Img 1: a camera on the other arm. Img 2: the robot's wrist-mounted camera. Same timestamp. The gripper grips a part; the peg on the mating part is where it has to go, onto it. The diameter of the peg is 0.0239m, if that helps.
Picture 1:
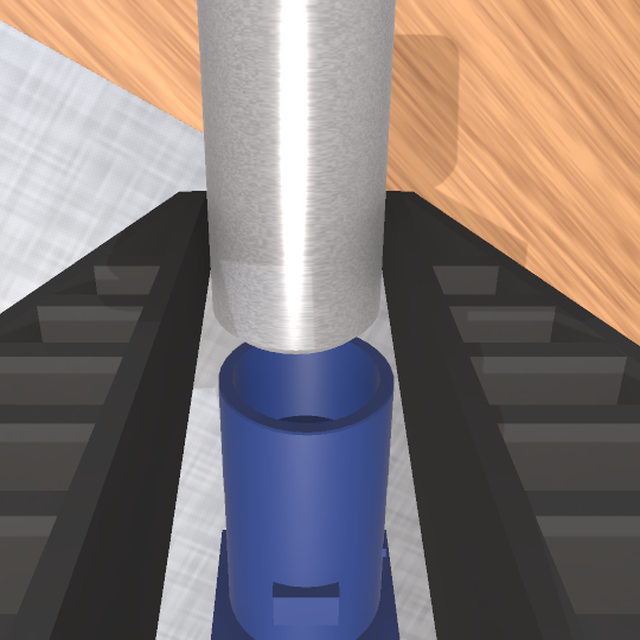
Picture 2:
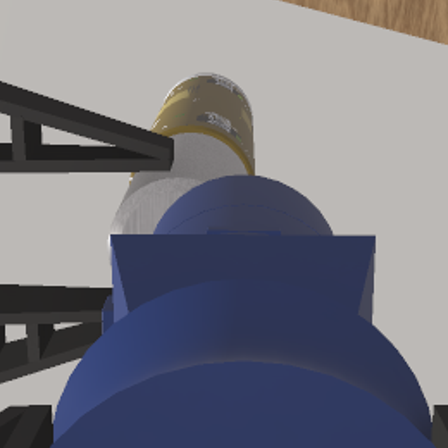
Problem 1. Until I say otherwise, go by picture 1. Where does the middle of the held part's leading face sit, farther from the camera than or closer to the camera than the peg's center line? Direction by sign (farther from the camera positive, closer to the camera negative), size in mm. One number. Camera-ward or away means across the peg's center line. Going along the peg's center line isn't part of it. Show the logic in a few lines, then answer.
Picture 1: leading end at [306, 374], peg at [296, 313]
Picture 2: leading end at [243, 272], peg at [179, 253]
Let g be the gap along the axis, d the offset away from picture 1's camera, and s the offset to the right in picture 1
s ≈ 1.6 mm
In picture 1 it looks 10.0 mm out along the axis: 0.84 g - 0.54 d = 10.0
In picture 2 it looks 9.8 mm across the axis (right is positive): 0.97 d - 0.23 s = 9.8
Solving: g = 18.6 mm, d = 10.5 mm
=> 10.5
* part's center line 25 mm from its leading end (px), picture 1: [305, 488]
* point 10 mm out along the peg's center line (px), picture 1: [296, 370]
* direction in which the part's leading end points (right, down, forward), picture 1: [0.00, -0.90, -0.43]
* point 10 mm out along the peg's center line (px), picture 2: [176, 268]
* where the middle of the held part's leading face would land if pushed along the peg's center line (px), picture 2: [243, 243]
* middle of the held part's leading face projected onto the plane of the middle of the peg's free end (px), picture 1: [306, 277]
